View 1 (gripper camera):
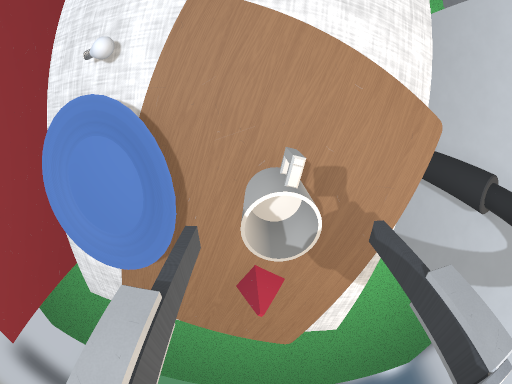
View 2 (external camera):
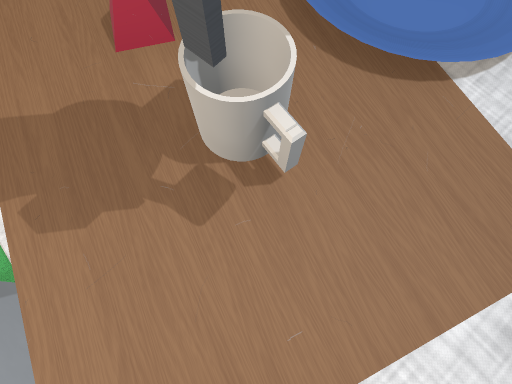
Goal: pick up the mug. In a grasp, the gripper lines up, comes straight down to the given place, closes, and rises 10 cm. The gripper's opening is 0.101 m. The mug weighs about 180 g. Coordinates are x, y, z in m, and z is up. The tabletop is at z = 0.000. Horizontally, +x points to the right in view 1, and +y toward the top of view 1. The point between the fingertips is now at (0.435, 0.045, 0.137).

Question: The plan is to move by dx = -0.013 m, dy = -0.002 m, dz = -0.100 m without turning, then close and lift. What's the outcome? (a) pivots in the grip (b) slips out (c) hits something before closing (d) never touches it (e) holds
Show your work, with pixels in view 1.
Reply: Open fingertips: (211, 181) and (311, 180)
Their height above the table: 0.037 m
Way in: clear.
The fingers overlap it by 0.040 m from their tips.
Width at the pads: 0.011 m
Once gripped, the pads press on it head-on.
Weight: about 180 g
Center of mass: (278, 203), 0.026 m horizontally from the middle of where it's gripped
The pads can hold that.
Answer: e

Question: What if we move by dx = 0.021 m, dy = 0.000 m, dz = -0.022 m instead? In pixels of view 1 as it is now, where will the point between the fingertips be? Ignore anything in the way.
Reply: (316, 215)

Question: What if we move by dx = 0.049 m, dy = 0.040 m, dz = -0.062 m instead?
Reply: (340, 147)
